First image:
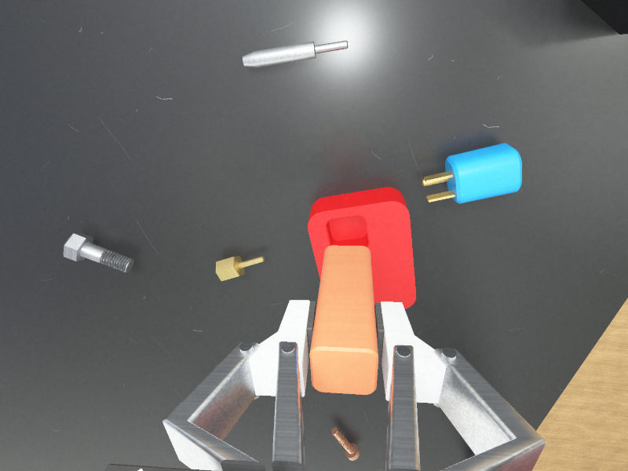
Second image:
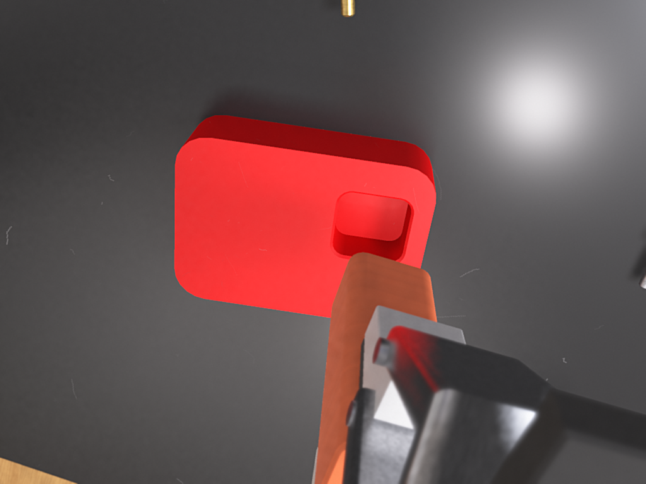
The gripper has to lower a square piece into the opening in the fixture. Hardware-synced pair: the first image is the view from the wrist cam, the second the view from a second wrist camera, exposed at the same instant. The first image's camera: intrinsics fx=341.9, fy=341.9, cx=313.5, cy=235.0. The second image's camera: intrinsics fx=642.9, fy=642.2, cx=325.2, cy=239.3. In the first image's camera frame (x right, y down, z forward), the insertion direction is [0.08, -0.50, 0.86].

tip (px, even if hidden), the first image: [347, 264]
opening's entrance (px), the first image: [347, 235]
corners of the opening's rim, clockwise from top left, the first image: [325, 221], [364, 215], [369, 248], [332, 253]
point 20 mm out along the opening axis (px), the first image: [347, 252]
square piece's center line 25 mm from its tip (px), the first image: [346, 293]
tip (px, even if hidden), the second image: [380, 293]
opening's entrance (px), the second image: [371, 229]
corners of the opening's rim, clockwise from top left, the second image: [340, 191], [414, 202], [400, 265], [330, 254]
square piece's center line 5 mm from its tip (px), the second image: [380, 303]
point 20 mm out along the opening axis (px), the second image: [369, 259]
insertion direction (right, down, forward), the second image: [0.08, -0.50, 0.86]
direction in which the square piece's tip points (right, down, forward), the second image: [0.06, -0.48, 0.87]
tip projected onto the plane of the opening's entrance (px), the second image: [381, 231]
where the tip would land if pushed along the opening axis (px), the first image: [346, 230]
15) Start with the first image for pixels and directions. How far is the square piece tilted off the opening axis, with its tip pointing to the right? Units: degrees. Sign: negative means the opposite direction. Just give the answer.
+1
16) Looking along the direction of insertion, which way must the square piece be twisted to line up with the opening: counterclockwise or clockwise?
counterclockwise
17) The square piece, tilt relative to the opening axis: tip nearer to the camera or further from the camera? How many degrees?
1° further
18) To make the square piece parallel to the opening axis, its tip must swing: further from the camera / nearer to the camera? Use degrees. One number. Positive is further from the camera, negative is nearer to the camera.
-1
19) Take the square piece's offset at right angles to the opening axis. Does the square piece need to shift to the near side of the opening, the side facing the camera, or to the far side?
far
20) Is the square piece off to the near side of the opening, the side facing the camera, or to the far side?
near
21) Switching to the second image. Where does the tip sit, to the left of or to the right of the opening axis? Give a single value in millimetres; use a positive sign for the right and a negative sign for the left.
+3.5
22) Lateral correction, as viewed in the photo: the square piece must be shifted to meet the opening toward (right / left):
Left
